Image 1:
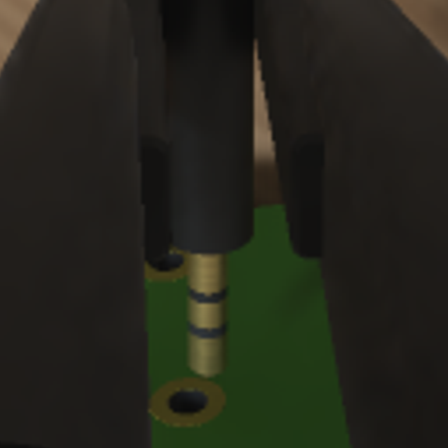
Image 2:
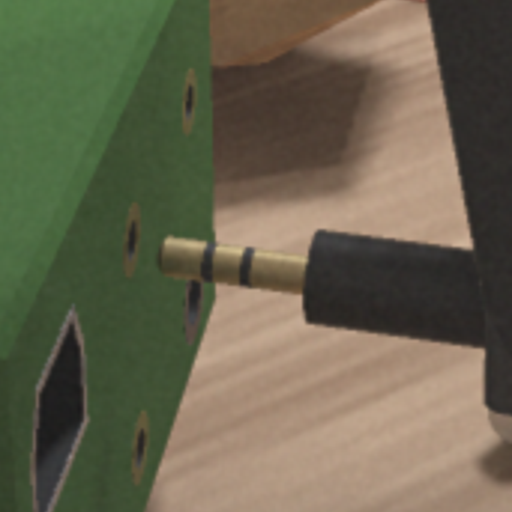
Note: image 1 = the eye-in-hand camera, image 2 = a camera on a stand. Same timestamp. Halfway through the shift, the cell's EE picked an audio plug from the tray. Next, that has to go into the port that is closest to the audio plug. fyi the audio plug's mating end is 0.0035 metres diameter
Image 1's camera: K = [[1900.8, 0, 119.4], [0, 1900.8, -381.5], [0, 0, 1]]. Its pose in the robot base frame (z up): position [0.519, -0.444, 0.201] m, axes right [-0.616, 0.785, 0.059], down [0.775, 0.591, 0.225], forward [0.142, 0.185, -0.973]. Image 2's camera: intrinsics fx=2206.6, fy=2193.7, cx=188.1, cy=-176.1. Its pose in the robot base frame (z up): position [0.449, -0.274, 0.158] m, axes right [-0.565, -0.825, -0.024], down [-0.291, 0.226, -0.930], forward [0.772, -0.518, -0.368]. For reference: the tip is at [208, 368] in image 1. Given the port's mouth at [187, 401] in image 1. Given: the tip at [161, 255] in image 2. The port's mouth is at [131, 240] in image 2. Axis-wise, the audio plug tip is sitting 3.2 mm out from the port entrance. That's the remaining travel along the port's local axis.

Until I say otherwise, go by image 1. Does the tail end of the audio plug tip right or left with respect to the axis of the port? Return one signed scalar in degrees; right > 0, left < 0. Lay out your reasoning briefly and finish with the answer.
Tip at [208, 368]
30 mm back along its center line: [206, 63]
If it were straight, that would be at [175, 64]
The difference has a component of 31.0 px right
At about 11.56 px/mm, that's 31.0 / 11.56 = 2.7 mm
Its tail end leans asin(2.7 / 30) = 5° that way, so its tip points left
So: 5
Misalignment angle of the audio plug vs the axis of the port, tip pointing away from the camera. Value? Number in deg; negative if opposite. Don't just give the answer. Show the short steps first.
Tip at [208, 368]
30 mm back along its center line: [206, 63]
If it were straight, that would be at [175, 64]
The difference has a component of 0.7 px closer to the camera
At about 5.33 px/mm, that's 0.7 / 5.33 = 0.1 mm
Its tail end leans asin(0.1 / 30) = 0° that way
So: 0
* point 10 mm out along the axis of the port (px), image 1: [176, 304]
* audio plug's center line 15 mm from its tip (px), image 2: [325, 278]
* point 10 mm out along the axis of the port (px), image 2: [240, 250]
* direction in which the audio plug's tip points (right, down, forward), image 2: [-0.96, -0.08, 0.28]
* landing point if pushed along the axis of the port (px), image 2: [126, 252]
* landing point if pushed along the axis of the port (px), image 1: [211, 399]
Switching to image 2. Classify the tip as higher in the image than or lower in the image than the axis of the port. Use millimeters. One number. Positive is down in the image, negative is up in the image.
1.1
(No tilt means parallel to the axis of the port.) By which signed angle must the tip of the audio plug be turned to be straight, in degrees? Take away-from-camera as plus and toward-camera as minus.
-5°
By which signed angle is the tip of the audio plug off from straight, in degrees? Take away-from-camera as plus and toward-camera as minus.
+5°
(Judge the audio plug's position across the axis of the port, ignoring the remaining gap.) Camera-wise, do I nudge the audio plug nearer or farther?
farther
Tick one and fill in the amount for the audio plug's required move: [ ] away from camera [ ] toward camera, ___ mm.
Away from camera, 1.9 mm
